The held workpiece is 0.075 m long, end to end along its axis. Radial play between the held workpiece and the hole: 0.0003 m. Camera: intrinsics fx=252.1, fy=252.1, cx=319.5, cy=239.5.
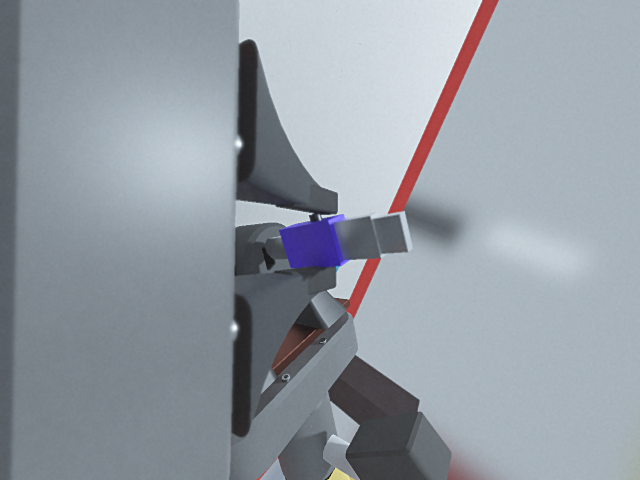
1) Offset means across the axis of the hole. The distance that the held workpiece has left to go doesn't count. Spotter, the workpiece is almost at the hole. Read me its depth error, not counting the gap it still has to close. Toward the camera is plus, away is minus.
+2 mm
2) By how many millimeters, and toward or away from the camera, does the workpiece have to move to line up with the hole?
2 mm away from the camera.
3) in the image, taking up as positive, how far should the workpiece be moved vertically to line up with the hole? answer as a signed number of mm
-5 mm
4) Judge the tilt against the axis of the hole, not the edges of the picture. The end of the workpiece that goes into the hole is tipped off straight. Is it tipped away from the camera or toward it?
away
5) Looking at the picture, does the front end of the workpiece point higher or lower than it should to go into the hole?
lower
